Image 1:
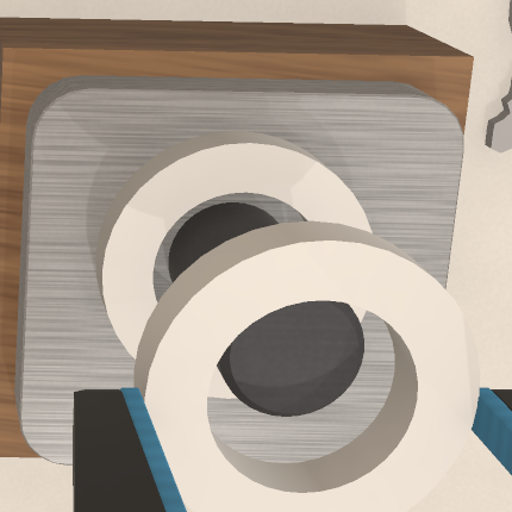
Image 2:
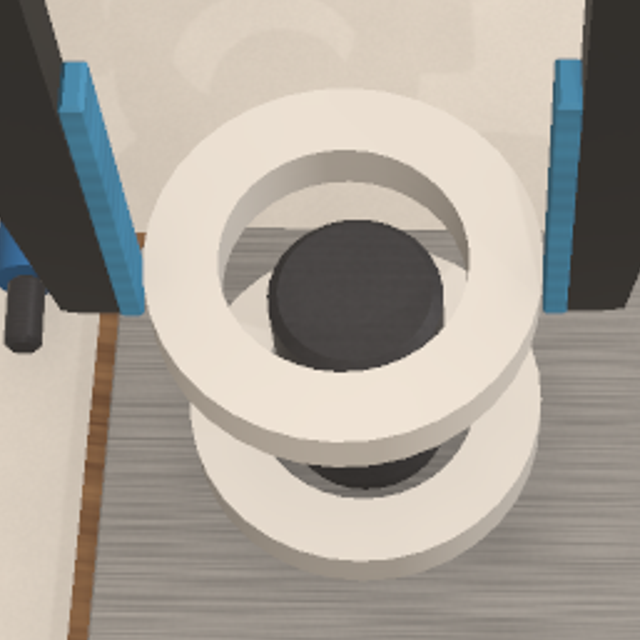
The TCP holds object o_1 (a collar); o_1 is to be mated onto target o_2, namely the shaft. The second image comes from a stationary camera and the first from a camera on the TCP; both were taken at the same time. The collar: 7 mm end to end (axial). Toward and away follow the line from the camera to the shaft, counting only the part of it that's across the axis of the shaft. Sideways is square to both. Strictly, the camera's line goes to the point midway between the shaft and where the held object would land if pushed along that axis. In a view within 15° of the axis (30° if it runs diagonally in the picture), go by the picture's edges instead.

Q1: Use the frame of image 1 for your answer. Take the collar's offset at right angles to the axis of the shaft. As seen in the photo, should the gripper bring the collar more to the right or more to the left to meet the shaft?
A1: It should bring it more to the right.
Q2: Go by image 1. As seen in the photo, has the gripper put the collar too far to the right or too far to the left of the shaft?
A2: It has put it too far to the left.
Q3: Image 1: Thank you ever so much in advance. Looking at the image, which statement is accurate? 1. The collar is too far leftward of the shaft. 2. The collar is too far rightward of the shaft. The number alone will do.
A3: 1
